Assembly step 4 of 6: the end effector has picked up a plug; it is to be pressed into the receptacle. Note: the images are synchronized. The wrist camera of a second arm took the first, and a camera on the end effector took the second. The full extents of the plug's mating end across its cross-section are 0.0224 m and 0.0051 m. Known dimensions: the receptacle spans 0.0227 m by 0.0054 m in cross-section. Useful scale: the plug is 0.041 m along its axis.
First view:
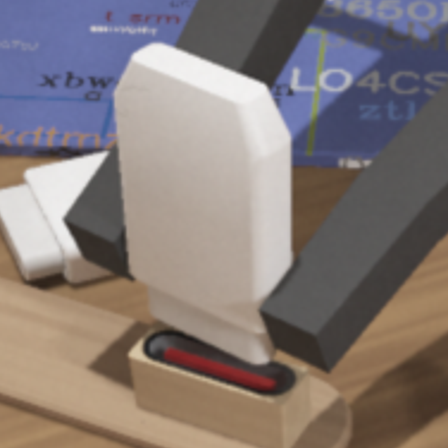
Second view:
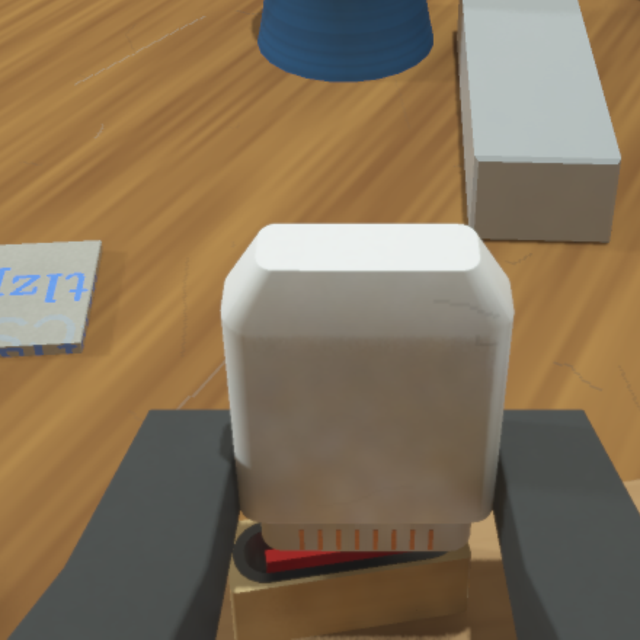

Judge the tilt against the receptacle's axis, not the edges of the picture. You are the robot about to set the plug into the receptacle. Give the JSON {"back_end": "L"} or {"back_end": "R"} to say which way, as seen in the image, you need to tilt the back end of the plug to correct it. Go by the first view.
{"back_end": "L"}
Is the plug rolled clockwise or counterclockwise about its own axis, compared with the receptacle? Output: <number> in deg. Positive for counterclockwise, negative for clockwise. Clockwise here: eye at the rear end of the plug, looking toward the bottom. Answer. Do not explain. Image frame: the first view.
-10
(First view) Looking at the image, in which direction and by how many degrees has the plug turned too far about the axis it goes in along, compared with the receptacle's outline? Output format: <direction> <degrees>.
clockwise 10
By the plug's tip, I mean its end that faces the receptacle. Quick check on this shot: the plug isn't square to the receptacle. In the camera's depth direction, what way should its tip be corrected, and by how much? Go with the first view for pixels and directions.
Away from the camera, 3°
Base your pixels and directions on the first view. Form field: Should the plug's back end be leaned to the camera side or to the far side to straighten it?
The back end should be leaned 3° to the camera side.
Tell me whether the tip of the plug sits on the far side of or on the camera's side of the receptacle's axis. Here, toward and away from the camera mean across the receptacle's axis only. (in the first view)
far side
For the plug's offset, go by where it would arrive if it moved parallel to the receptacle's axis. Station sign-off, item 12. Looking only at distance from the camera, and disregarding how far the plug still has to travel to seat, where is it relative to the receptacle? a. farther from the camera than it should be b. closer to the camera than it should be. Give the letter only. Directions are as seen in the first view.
a
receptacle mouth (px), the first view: (218, 362)
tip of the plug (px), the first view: (212, 332)
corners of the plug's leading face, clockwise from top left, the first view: (143, 313), (165, 298), (281, 352), (260, 368)
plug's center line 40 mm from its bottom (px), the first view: (199, 80)
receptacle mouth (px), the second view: (346, 539)
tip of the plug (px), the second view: (366, 530)
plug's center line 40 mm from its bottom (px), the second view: (367, 255)
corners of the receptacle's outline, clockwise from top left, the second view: (243, 533), (440, 505), (451, 546), (247, 576)
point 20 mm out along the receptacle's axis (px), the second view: (345, 410)
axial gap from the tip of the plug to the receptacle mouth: 3.6 mm
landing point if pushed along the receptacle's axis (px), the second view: (366, 552)
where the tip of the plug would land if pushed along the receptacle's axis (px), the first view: (214, 351)
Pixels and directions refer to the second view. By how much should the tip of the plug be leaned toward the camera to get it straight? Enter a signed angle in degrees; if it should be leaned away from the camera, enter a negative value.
4°
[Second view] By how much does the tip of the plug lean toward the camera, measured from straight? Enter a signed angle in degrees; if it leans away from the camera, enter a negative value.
-4°
